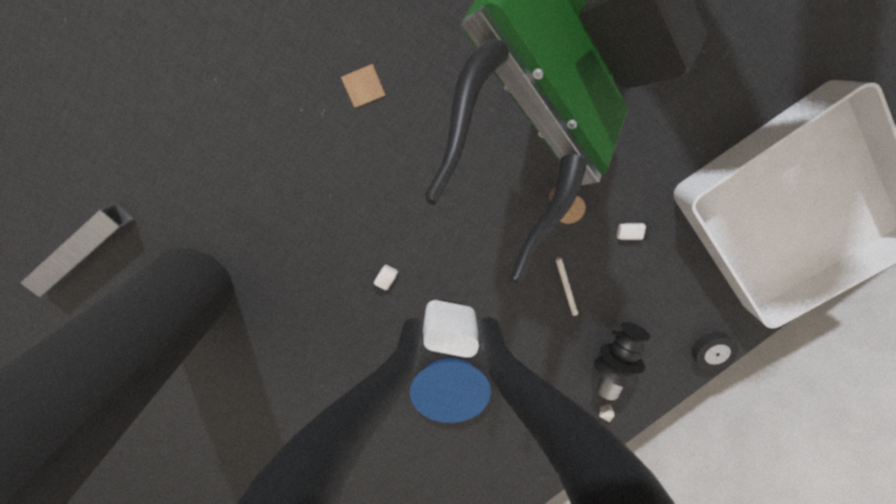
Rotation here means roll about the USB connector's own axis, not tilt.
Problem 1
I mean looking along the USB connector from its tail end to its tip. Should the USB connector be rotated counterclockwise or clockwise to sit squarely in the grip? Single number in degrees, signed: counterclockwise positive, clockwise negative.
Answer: 13
